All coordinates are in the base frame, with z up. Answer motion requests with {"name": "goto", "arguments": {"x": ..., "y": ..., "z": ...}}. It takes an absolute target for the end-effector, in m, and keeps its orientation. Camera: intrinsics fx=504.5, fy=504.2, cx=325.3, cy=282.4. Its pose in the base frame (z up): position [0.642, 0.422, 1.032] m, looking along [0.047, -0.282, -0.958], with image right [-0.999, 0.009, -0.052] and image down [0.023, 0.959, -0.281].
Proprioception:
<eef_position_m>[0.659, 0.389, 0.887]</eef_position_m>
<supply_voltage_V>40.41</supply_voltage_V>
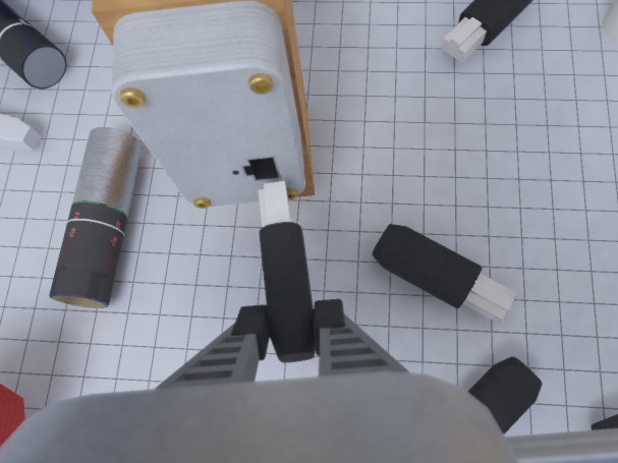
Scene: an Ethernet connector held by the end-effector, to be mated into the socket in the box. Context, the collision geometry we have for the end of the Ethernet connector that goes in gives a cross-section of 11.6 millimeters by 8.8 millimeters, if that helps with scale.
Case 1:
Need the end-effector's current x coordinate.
0.659

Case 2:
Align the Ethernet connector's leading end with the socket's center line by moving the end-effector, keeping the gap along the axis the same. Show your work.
Now at [0.659, 0.389, 0.887]
Move by [0.002, 0.000, 0.009]
x: 0.659 + 0.002 = 0.661
y: 0.389 + 0.000 = 0.389
z: 0.887 + 0.009 = 0.896
Answer: {"name": "goto", "arguments": {"x": 0.661, "y": 0.389, "z": 0.896}}

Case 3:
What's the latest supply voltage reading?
40.41 V

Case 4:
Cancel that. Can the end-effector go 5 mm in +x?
{"name": "goto", "arguments": {"x": 0.664, "y": 0.389, "z": 0.887}}
